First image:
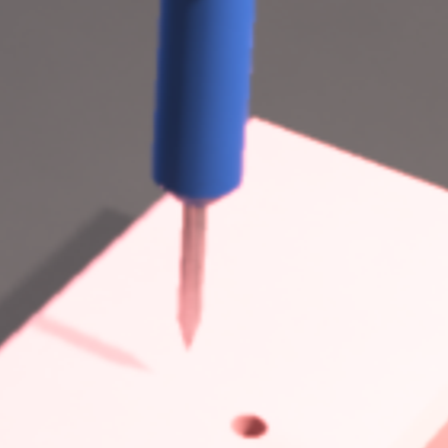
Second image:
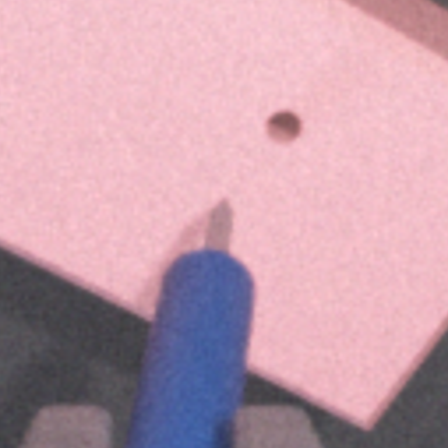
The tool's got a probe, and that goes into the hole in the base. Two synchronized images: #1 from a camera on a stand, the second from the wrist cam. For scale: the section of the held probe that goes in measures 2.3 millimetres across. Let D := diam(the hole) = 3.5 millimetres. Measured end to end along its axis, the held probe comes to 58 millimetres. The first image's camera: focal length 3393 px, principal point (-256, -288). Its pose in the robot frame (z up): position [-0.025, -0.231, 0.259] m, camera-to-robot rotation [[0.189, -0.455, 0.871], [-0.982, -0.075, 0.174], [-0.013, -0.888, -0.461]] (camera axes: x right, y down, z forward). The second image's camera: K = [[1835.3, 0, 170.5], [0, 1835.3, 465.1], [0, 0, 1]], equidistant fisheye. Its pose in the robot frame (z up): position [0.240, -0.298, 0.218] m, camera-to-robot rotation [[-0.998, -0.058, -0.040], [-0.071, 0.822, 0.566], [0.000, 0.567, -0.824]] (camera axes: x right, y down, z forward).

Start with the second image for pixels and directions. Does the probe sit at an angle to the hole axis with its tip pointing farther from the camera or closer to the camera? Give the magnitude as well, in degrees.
Farther, 0.8°
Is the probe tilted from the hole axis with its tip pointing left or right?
Right
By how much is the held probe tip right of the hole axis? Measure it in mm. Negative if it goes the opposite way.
-6
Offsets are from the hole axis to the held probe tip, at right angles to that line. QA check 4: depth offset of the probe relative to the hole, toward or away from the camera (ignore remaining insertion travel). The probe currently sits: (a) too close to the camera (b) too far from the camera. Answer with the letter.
b
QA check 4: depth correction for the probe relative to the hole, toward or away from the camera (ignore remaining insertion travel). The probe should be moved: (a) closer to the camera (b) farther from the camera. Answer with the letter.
a
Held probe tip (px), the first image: (187, 350)
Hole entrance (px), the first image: (249, 426)
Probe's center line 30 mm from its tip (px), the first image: (203, 61)
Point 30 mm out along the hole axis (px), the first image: (268, 154)
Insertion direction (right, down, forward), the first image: [0.01, 0.89, 0.46]
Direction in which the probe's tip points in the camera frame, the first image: [0.00, 0.93, 0.37]
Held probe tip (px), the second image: (225, 198)
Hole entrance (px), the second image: (283, 126)
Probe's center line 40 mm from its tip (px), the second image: (183, 428)
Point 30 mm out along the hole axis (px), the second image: (303, 277)
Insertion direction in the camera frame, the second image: [0.00, -0.57, 0.82]
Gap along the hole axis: 4 mm
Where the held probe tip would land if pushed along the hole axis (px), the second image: (224, 181)
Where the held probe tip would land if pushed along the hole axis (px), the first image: (185, 383)
